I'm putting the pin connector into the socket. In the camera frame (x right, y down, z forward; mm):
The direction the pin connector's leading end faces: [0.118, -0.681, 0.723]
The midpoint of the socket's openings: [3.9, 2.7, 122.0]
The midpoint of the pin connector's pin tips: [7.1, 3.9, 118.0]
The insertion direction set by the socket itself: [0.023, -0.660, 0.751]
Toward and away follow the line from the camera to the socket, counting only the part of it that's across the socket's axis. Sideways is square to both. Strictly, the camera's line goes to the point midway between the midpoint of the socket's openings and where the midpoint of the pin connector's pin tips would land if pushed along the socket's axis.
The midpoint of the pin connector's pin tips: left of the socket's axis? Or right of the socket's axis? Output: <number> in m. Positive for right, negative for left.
+0.003
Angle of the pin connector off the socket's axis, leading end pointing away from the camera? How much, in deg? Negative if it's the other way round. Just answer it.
-1.7
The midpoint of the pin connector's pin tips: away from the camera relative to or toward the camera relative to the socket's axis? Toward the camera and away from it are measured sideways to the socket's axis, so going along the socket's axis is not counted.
Toward
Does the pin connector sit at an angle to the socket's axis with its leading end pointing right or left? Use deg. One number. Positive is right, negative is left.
+5.5
